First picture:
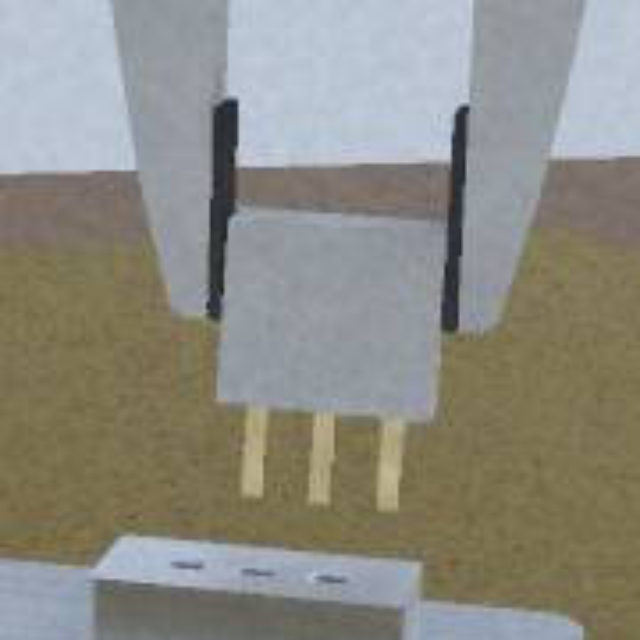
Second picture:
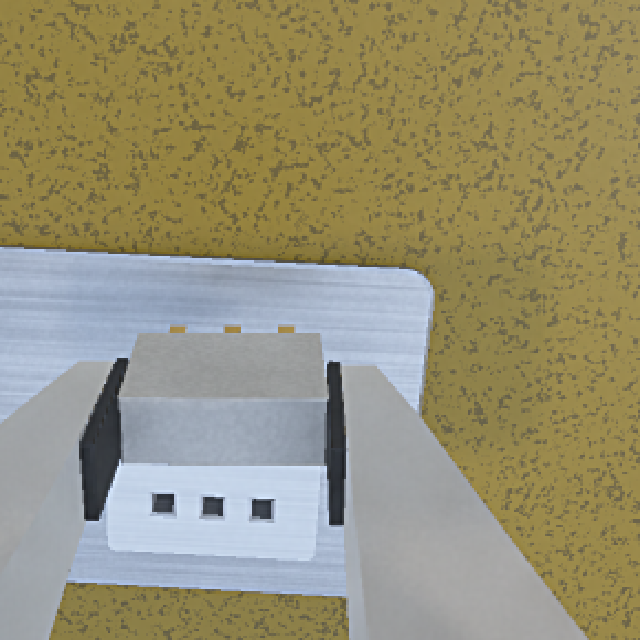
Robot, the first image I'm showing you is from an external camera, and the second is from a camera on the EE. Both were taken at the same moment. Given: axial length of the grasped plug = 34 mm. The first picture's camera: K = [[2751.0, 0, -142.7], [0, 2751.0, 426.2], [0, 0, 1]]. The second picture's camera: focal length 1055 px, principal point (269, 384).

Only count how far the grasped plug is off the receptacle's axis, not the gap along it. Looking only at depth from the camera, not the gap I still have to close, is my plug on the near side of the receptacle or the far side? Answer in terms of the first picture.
It's on the far side.
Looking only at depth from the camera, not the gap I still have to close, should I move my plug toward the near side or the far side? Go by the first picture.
Toward the near side.
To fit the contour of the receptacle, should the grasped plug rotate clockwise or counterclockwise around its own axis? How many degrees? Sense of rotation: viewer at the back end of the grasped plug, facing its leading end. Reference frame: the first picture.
clockwise, 2.4°
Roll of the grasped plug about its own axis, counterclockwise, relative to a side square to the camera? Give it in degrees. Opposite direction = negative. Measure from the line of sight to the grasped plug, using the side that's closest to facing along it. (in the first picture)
-5.0
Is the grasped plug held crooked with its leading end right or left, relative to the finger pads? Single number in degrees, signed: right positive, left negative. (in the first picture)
-2.0
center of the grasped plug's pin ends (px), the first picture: (319, 500)
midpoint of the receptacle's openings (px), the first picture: (257, 569)
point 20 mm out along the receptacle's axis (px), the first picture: (265, 391)
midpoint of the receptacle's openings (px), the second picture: (212, 507)
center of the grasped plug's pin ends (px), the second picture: (232, 333)
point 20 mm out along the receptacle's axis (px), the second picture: (202, 578)
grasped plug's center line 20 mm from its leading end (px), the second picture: (227, 386)
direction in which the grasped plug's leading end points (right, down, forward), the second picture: [0.00, -0.40, 0.92]
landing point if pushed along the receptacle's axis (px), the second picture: (232, 332)
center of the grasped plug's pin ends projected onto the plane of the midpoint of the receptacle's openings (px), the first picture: (319, 503)
